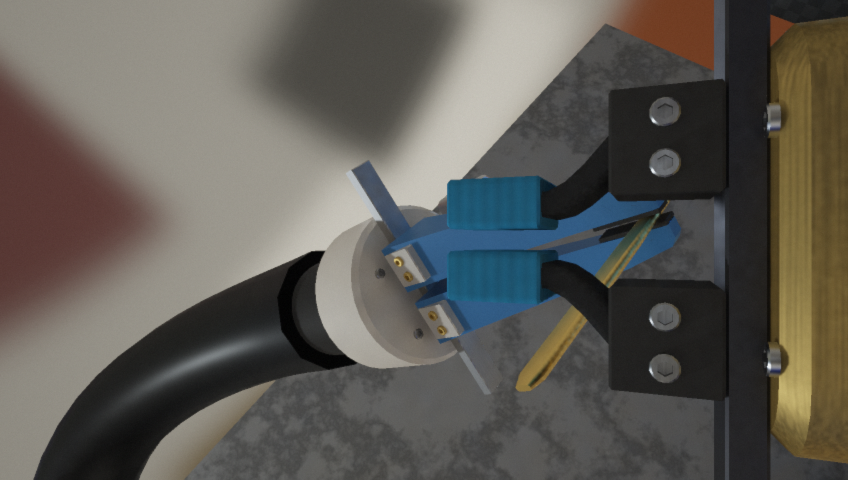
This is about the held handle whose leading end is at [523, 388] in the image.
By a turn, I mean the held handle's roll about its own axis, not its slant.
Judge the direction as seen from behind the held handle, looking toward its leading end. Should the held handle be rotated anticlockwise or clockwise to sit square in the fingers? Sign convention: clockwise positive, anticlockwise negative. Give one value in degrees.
-5
